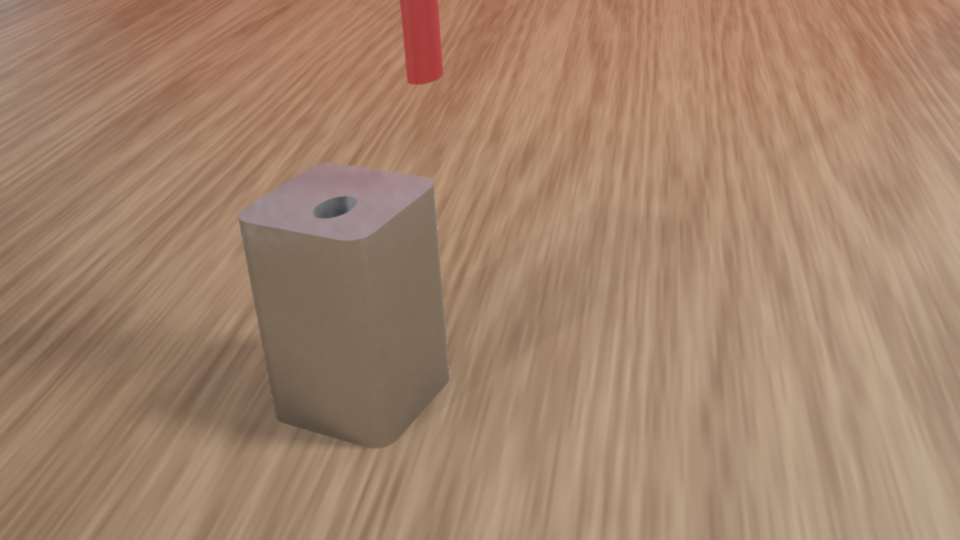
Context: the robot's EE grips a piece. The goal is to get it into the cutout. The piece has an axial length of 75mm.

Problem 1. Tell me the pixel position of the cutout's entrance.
[334, 207]
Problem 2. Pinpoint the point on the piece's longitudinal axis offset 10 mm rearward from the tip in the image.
[421, 28]
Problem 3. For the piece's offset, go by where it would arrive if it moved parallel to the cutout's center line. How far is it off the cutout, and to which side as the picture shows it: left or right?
21 mm to the right
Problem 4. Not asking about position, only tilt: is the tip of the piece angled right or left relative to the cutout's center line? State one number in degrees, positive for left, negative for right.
0
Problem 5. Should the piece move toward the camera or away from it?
toward
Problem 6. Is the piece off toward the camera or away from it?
away
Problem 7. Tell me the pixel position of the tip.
[425, 77]
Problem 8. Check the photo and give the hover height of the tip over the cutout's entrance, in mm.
23 mm
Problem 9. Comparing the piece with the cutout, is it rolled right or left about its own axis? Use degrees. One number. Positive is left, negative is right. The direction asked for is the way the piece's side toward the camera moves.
-2
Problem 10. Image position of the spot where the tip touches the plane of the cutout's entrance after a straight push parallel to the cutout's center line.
[434, 183]
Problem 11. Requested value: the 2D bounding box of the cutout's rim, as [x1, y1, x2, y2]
[312, 196, 356, 218]
